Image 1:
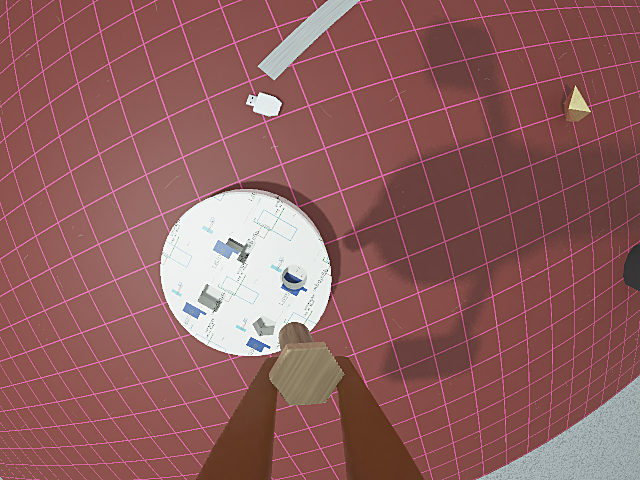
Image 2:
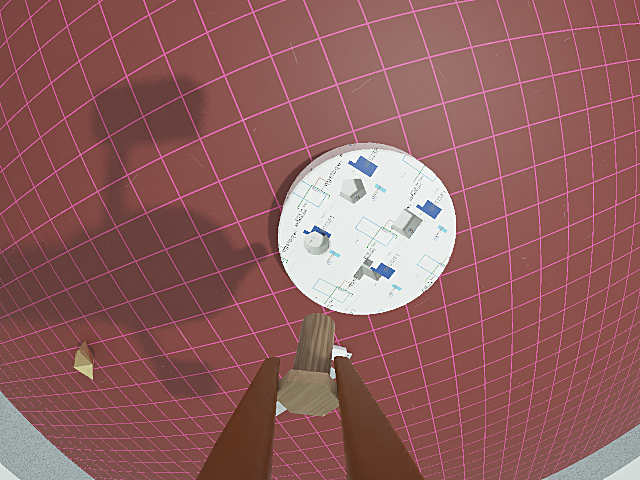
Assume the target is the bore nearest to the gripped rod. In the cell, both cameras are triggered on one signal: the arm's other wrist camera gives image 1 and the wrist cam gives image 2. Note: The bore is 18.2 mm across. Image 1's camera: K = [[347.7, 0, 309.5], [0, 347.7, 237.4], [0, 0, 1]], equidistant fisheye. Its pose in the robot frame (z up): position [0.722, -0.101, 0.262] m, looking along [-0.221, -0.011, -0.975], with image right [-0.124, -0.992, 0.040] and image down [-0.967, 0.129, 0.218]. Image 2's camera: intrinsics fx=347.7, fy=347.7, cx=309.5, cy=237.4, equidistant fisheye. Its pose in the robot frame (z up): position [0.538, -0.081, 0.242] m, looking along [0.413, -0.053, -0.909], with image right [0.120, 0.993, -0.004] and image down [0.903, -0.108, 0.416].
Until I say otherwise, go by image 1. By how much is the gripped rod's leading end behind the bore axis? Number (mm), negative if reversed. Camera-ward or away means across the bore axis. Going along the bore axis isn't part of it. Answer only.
0
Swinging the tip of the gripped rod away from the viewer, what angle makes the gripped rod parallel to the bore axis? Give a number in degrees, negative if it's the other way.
-7
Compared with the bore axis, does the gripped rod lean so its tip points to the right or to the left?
left
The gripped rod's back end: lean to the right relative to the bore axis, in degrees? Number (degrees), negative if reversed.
7
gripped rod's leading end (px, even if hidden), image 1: (293,335)
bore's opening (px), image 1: (294,278)
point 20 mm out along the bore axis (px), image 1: (294,288)
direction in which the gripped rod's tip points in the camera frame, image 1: [-0.16, -0.09, 0.98]
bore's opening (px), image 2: (316,244)
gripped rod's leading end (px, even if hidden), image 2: (319,321)
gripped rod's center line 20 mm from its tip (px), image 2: (314,354)
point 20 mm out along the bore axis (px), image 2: (317,257)
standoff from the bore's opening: 85 mm
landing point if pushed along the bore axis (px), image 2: (316,244)
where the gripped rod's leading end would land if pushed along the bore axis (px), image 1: (294,278)
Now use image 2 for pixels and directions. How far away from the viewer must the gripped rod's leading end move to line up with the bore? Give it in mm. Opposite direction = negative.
0
